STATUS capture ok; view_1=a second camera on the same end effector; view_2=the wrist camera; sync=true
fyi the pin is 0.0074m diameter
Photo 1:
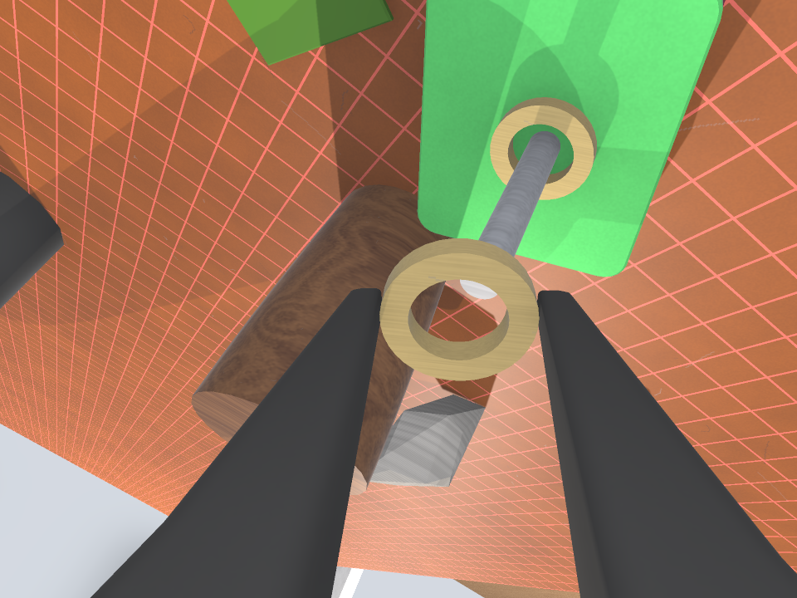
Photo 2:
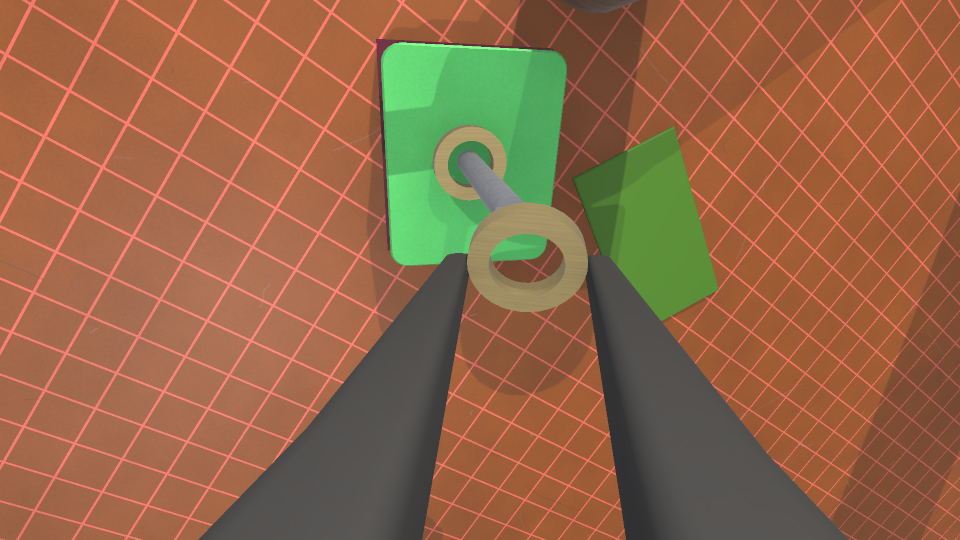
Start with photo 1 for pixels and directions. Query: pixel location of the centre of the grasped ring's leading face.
[458, 304]
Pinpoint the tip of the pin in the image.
[479, 283]
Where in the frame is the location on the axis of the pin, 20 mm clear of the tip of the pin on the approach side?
[441, 364]
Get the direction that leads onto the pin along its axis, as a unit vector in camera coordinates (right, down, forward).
[0.39, -0.64, 0.66]
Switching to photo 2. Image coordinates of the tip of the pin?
[510, 212]
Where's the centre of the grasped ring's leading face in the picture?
[526, 253]
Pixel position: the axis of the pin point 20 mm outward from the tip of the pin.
[540, 248]
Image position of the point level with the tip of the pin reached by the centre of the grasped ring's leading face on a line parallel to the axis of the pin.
[511, 233]
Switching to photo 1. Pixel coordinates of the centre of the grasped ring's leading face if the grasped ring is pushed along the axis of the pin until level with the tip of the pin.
[479, 260]
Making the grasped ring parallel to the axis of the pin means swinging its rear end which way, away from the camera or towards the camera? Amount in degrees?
13.5° away
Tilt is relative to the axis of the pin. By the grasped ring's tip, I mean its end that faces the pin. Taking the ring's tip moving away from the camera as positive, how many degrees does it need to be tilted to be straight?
-13.5°
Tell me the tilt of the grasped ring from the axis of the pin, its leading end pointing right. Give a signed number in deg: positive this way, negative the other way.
-14.4
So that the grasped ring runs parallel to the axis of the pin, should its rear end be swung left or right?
left
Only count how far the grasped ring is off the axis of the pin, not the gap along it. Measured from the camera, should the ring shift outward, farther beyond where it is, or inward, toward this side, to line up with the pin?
Outward
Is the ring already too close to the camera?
Yes
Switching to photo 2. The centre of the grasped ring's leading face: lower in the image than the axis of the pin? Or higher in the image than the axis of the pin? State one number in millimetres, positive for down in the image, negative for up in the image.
5.0
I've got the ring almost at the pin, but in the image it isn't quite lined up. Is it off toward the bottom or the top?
bottom
